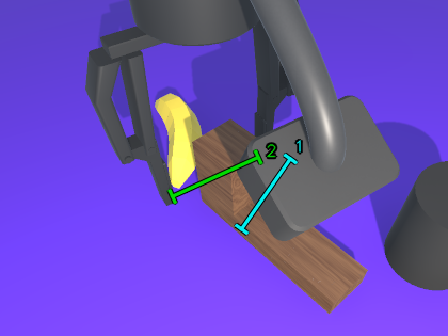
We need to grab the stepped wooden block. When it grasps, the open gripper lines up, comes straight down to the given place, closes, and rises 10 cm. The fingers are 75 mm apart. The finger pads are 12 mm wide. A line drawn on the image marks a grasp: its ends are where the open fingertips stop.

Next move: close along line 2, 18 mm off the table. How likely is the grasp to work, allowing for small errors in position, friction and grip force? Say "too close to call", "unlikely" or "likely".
likely
